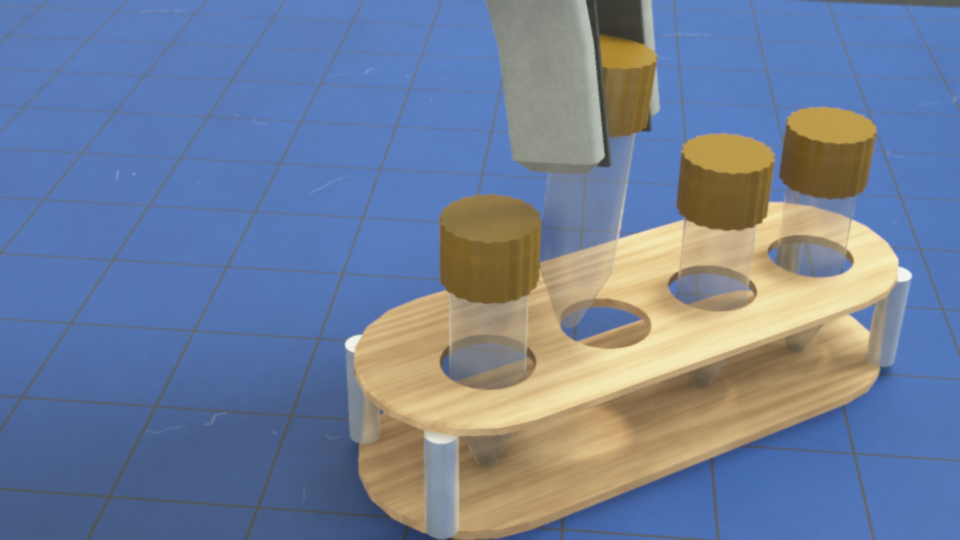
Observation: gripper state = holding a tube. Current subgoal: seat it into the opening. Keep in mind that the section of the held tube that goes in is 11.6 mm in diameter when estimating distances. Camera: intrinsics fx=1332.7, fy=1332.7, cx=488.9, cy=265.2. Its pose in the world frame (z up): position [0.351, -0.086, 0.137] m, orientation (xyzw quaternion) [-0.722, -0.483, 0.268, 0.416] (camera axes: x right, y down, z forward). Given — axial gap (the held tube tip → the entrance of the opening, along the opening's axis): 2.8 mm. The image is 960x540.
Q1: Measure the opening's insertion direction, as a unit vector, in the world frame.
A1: [0.00, 0.00, -1.00]

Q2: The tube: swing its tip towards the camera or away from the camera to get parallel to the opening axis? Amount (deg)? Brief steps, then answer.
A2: If it were straight, the tube would be seen about 57° from end-on
It's seen about 60° from end-on
Its top leans 60 - 57 = 3° away from the camera, so its tip points towards the camera
So: away, 3 deg

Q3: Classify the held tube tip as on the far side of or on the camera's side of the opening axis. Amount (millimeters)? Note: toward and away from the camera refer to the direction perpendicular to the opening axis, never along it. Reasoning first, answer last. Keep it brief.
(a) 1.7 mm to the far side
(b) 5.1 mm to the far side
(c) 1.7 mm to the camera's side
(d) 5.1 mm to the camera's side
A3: Tip at (567, 323), opening at (605, 322)
Gap along the axis ≈ 2.8 mm
Pushed straight in, it lands at (566, 338)
Its miss has a component of 17.8 px towards the camera
Scale that way ≈ 3.49 px/mm
Offset = 17.8 / 3.49 = 5.1 mm
So: d

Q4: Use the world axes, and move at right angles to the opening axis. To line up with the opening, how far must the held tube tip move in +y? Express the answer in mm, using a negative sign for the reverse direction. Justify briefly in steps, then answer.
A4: Move right ≈ 6.0 mm, along [0.48, 0.88, 0.00]
Move away from the camera ≈ 5.1 mm, along [-0.88, 0.48, 0.00]
y: 6.0 × 0.88 + 5.1 × 0.48 = 7.7 mm
So: 7.7
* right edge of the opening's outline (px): (651, 325)
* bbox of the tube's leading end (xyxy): [557, 318, 576, 327]
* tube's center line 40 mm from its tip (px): (602, 78)
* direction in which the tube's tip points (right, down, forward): [-0.10, 0.88, 0.46]
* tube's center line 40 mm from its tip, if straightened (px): (579, 82)
